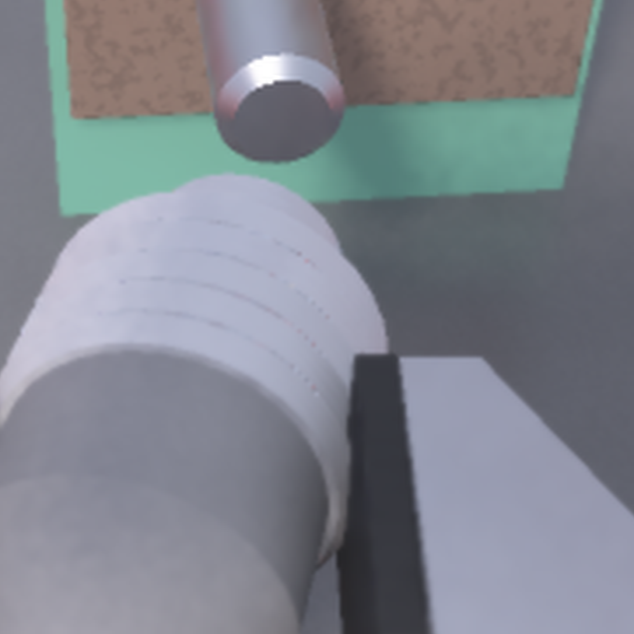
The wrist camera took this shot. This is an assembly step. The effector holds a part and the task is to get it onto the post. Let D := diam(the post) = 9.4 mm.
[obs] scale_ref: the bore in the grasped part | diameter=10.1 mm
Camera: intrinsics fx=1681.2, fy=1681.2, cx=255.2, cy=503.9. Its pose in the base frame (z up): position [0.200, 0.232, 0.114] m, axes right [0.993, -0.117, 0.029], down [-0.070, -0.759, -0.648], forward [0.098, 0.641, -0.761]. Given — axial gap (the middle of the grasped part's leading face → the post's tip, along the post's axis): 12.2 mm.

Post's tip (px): [282, 121]
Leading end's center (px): [243, 261]
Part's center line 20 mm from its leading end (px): [174, 454]
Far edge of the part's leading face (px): [255, 344]
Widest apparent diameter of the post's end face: 98 px
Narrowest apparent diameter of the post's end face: 79 px
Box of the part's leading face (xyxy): [144, 171, 344, 344]
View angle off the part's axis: 36.2°
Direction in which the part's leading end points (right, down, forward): [0.20, -0.66, 0.72]
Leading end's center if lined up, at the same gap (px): [305, 234]
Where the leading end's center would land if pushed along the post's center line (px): [224, 147]

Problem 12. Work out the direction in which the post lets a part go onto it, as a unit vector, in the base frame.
[0.00, 1.00, 0.00]

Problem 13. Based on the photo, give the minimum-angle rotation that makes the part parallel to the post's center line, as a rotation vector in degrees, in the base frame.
[7, 0, 18]

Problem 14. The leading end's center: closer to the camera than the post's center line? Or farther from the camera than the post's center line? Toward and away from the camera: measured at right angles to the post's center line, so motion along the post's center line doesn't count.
Farther

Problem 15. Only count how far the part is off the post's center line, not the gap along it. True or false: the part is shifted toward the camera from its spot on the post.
False

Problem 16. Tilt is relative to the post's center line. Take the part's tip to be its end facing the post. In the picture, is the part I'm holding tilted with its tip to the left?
No

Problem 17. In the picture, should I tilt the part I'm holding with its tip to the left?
Yes

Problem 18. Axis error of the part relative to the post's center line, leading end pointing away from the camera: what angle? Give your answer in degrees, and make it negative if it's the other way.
+10.0

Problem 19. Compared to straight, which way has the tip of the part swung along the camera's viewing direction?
Away from the camera

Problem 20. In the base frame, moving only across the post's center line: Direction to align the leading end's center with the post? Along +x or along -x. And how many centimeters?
0.41 cm +x

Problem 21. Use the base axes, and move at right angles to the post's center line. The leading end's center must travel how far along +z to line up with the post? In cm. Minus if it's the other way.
+0.20
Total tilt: 19.4°
